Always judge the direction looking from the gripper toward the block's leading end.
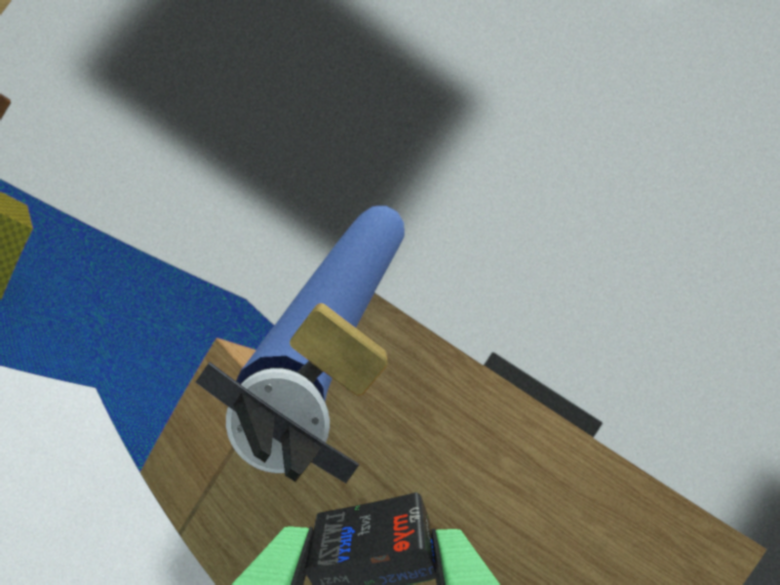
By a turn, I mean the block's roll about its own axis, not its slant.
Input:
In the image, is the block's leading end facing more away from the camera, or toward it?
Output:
away

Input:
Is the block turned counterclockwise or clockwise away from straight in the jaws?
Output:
counterclockwise
